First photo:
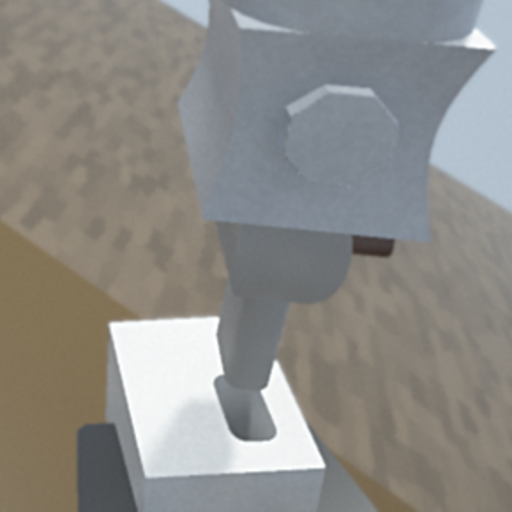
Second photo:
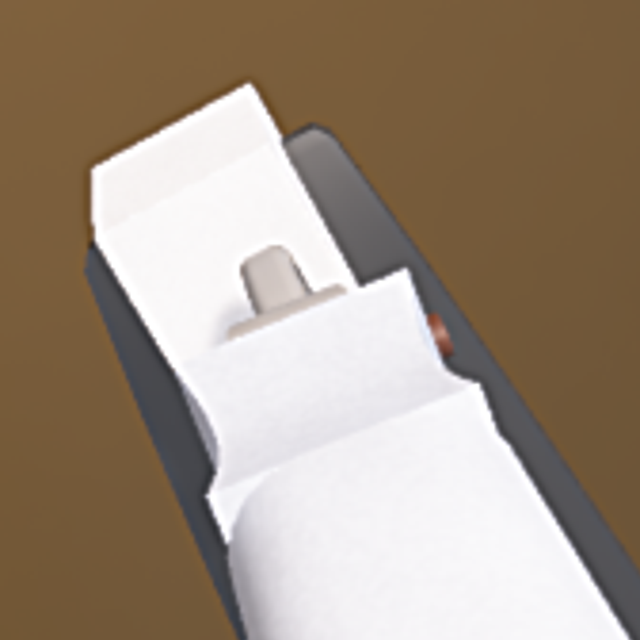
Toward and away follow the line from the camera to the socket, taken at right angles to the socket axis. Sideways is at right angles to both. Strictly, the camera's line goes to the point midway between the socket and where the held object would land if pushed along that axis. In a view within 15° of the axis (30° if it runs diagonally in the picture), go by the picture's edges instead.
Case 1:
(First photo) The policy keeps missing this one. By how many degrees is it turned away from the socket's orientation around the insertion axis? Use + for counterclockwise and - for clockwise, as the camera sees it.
-8°
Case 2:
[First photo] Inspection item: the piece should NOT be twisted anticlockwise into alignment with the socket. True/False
False
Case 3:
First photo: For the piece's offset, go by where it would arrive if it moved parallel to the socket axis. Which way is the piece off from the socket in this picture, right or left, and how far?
Left, 1.1 mm
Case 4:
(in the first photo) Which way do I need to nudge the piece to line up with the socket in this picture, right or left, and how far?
Right, 1.1 mm
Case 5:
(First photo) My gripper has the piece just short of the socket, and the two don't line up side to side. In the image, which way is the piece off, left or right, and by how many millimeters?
Left, 1.1 mm
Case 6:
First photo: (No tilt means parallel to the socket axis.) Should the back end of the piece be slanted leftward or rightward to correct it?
It should be slanted leftward.
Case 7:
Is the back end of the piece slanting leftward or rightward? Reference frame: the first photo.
It slants rightward.
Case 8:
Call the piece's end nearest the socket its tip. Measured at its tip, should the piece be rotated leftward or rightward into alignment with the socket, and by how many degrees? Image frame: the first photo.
Rightward, 4°
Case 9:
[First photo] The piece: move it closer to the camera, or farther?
Closer
